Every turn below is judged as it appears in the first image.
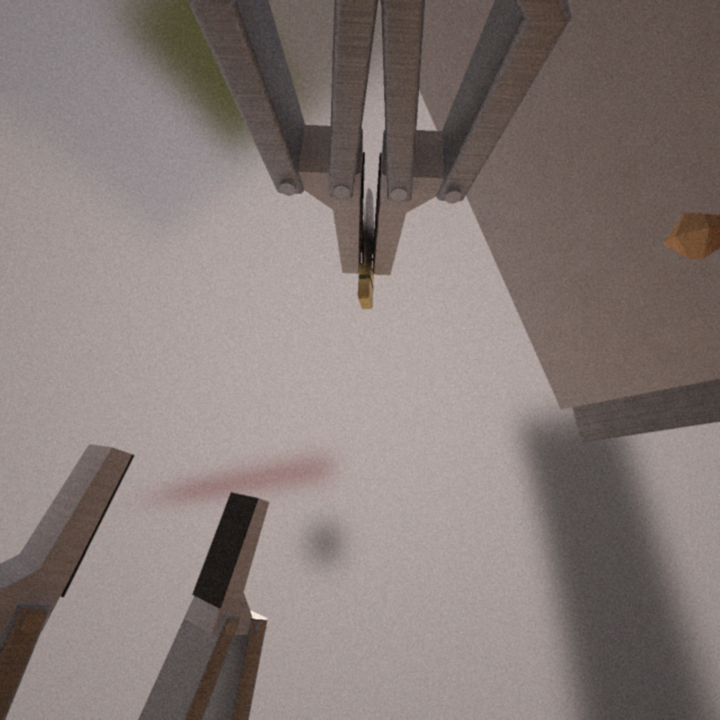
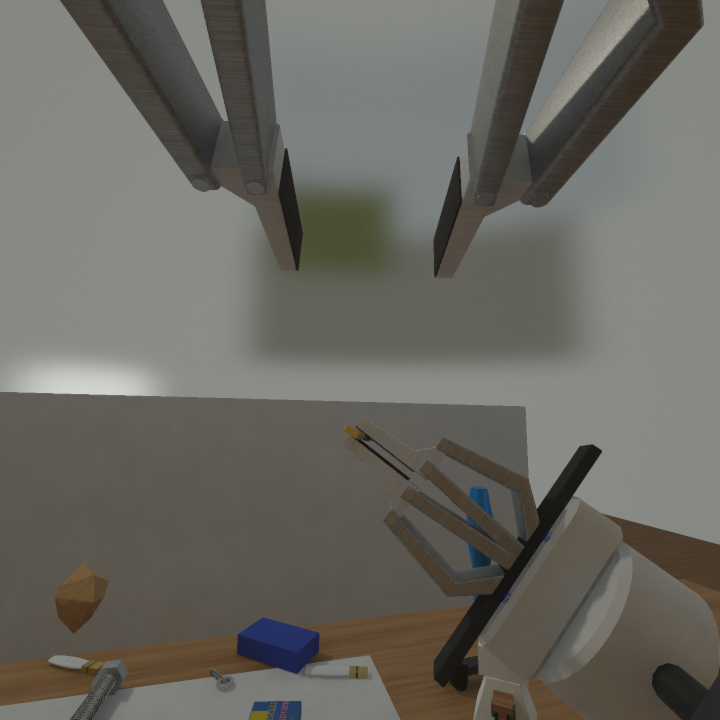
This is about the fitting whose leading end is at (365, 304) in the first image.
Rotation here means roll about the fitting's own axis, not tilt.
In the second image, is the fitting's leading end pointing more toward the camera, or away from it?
toward
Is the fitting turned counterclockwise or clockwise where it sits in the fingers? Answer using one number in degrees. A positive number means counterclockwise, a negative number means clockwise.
+11
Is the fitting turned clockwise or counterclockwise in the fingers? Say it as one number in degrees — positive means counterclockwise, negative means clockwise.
+11
